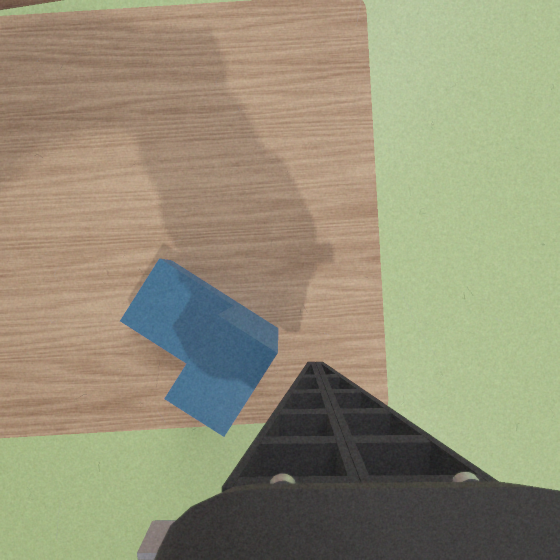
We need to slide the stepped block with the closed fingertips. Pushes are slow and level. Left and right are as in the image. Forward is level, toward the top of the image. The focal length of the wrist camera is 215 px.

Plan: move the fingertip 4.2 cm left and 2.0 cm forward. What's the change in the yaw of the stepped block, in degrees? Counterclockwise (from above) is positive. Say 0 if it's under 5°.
24
